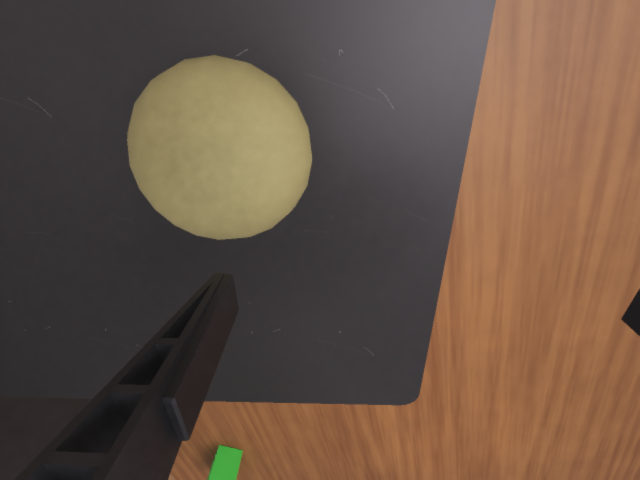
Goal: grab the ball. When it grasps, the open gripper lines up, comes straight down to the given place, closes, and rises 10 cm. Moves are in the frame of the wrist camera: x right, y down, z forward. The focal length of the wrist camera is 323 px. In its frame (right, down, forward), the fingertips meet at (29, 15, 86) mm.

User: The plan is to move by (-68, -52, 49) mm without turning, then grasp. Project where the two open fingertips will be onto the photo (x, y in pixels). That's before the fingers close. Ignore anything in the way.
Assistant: (106, 150) and (349, 152)

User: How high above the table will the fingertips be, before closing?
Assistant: 37 mm

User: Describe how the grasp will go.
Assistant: It's held firmly, and lifts cleanly.

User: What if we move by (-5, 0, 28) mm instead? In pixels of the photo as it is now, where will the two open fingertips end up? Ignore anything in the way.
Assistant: (244, 279) and (538, 285)

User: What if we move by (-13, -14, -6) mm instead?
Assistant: (180, 240) and (600, 246)
